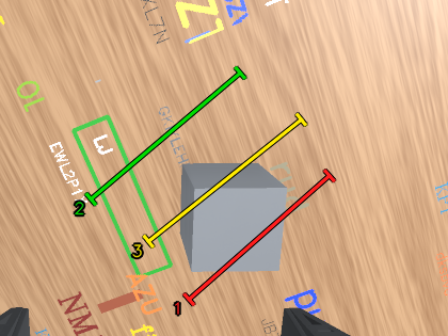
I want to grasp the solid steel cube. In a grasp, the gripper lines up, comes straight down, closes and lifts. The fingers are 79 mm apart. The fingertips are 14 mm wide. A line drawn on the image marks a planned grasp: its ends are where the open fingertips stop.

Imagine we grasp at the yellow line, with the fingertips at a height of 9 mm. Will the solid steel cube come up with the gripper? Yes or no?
Yes
